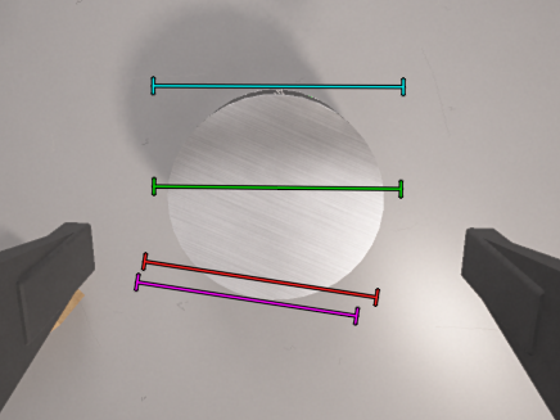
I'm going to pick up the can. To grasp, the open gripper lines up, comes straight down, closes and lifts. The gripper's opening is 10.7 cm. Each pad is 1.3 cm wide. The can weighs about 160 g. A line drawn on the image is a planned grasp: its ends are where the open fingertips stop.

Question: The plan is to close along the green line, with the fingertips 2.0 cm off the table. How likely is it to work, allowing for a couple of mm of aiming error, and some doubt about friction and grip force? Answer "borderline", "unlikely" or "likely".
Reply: likely
